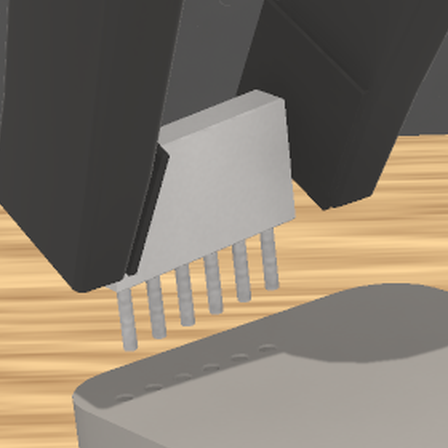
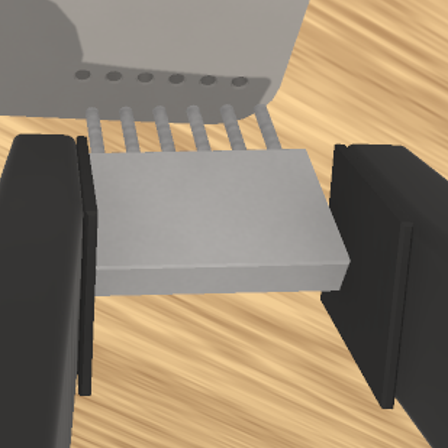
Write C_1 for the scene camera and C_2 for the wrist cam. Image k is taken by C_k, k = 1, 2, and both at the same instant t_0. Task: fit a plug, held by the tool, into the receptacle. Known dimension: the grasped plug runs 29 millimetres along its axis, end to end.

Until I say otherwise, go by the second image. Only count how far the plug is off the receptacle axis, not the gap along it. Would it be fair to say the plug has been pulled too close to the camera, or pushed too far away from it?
pulled
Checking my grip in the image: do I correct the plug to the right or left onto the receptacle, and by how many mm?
Left, 1.7 mm
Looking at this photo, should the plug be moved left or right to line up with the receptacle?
It should be moved left.
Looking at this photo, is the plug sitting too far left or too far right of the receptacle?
It's sitting too far right.
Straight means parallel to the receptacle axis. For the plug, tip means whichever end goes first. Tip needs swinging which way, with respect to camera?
Toward the camera.
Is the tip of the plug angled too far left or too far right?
Too far left
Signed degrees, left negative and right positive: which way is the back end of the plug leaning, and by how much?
+5°
